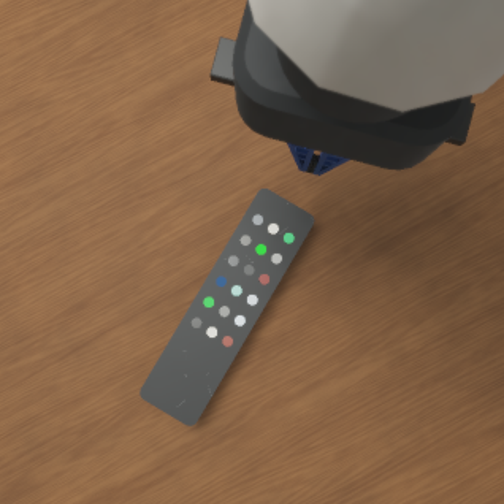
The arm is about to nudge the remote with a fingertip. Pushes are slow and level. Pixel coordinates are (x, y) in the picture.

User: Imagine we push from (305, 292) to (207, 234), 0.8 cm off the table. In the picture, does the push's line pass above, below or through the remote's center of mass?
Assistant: Above it

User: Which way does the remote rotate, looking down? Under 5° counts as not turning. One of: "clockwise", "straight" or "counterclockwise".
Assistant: counterclockwise
